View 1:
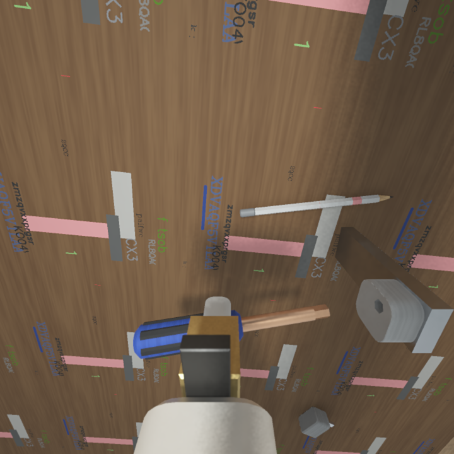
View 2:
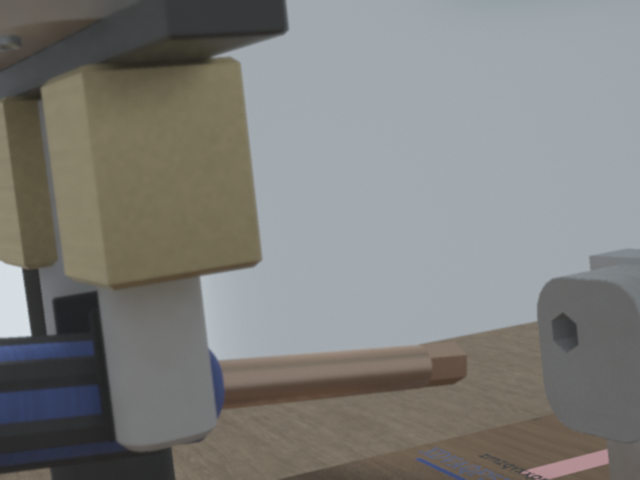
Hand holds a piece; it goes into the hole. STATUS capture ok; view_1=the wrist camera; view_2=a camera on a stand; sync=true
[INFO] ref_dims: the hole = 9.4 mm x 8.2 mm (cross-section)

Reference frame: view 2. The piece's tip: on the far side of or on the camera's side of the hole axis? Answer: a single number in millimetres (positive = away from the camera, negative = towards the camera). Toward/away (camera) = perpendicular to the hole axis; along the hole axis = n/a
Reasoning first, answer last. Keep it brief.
View 2: tip at (456, 363), hole at (564, 332)
View 1: tip at (327, 310), hole at (378, 306)
Let g be the gap along the axis, d the offset away from view 2's camera, and s the offset downward in view 2
s ≈ 0.9 mm
In view 2 it looks 22.7 mm out along the axis: 0.76 g + 0.65 d = 22.7
In view 1 it looks 29.4 mm out along the axis: 0.85 g - 0.25 d + 0.46 s = 29.4
Solving: g = 33.0 mm, d = -3.7 mm
Answer: -3.7
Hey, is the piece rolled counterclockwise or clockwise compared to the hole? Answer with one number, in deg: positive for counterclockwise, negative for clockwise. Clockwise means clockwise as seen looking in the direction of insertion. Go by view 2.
-1
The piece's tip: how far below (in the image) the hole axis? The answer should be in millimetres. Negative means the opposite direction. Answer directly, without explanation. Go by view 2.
+0.9
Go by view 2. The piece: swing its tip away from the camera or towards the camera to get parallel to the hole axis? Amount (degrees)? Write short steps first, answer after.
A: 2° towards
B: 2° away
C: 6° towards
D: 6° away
If it were straight, the piece would be seen about 56° from end-on
It's seen about 50° from end-on
Its rear end leans 56 - 50 = 6° towards the camera, so its tip points away from the camera
Answer: C
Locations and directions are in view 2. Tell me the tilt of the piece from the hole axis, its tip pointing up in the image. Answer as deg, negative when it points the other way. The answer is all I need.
-6
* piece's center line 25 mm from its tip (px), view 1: (290, 316)
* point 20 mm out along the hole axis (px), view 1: (347, 306)
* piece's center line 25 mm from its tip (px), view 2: (357, 372)
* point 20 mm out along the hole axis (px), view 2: (494, 349)
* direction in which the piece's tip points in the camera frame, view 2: [0.84, -0.01, 0.55]
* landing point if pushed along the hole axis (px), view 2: (576, 334)
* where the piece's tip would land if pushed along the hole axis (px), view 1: (377, 310)
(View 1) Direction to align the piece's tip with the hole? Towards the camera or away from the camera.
towards
